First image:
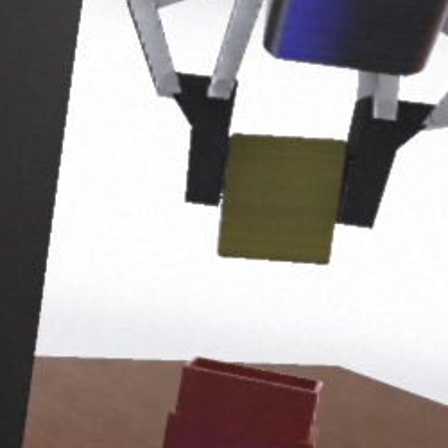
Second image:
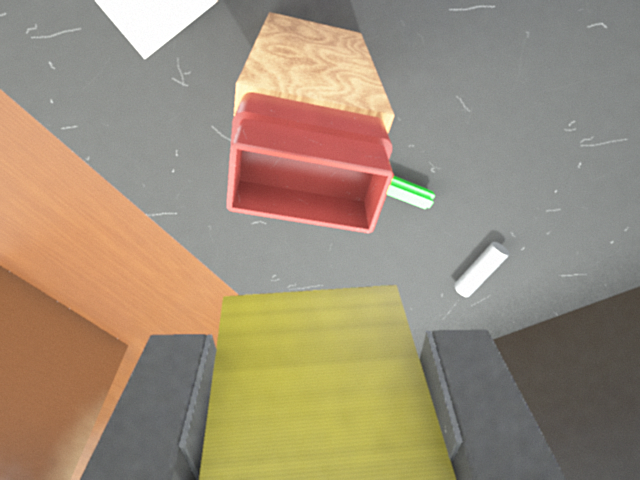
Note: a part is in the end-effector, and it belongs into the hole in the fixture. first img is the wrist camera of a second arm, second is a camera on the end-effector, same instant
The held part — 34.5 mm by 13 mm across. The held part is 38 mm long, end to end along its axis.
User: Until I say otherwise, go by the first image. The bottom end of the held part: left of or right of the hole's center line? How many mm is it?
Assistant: Left, 1.6 mm

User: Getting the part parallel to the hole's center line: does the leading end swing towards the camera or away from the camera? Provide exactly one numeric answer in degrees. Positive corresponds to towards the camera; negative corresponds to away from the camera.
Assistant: -2

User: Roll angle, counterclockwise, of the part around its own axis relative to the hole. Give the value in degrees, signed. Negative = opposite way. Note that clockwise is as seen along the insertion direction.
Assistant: 12

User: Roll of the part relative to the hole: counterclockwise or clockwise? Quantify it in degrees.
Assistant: Counterclockwise, 12°

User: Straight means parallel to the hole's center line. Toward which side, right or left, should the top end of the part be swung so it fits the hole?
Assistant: right

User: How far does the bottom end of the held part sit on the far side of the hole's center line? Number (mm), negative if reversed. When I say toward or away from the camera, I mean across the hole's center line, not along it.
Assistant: 6.0

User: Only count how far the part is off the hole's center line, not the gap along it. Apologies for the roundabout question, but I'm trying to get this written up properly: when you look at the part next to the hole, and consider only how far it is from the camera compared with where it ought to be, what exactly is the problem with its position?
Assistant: It's too far from the camera
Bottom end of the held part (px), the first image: (270, 260)
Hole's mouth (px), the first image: (253, 373)
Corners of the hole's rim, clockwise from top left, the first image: (187, 365), (198, 357), (318, 380), (314, 391)
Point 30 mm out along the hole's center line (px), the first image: (272, 281)
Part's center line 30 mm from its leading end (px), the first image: (282, 163)
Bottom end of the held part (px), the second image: (311, 308)
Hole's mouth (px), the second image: (307, 192)
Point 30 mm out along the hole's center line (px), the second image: (306, 268)
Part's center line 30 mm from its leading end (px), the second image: (324, 460)
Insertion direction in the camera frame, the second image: [-0.01, -0.63, 0.78]
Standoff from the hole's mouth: 35.8 mm
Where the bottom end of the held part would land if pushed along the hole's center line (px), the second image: (311, 211)
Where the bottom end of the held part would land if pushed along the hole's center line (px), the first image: (249, 368)

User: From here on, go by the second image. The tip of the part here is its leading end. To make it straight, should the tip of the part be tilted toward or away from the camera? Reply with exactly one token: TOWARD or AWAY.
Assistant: AWAY

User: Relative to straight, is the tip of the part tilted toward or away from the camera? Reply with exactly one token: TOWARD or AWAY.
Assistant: TOWARD

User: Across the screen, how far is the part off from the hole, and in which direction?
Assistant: 1.1 mm to the right

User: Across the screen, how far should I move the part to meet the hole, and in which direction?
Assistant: 1.1 mm to the left

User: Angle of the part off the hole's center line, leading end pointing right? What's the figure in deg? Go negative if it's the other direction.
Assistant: -4

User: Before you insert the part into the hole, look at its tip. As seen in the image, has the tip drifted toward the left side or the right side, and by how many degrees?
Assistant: The left side, 4 degrees
